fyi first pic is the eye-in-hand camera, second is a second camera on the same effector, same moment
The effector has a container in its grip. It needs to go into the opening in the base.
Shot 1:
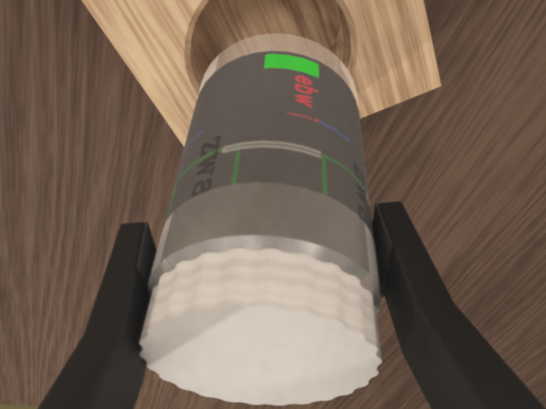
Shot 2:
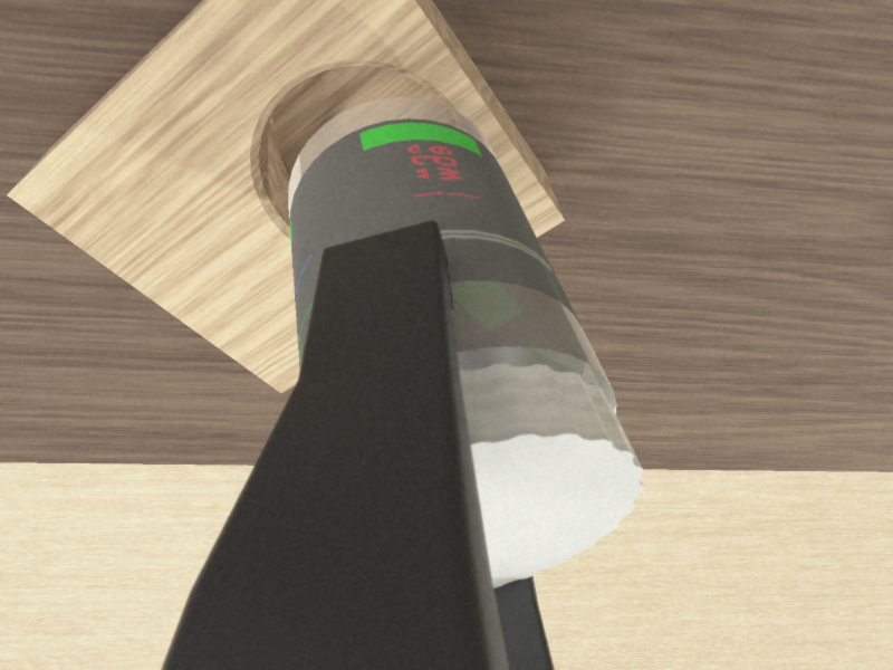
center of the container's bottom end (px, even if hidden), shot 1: (278, 103)
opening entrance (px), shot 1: (271, 59)
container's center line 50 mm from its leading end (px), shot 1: (270, 213)
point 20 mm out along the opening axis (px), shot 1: (276, 86)
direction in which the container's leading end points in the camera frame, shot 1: [0.05, -0.75, 0.66]
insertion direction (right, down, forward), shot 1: [-0.07, -0.66, 0.75]
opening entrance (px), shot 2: (365, 176)
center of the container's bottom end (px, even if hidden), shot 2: (395, 194)
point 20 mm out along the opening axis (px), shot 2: (363, 213)
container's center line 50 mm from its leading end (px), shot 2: (434, 335)
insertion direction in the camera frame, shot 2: [-0.07, -0.66, 0.75]
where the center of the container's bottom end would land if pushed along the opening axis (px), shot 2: (394, 166)
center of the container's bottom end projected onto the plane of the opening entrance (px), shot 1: (274, 81)

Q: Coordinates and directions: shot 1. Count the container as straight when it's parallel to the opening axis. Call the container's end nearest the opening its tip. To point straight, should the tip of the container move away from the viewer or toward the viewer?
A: away

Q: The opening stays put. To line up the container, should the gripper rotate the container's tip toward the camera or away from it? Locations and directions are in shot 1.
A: Rotate the tip 6° away from the camera.

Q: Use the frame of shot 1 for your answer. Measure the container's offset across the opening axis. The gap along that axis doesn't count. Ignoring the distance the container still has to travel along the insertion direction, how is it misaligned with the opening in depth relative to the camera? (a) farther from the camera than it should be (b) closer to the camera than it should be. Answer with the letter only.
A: a

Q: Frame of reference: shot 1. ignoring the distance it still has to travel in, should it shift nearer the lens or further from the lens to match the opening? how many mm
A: nearer the lens, 8.6 mm

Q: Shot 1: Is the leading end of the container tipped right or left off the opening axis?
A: right

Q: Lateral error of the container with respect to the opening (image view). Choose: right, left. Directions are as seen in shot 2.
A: Right

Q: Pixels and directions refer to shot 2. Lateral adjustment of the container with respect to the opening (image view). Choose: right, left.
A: Left
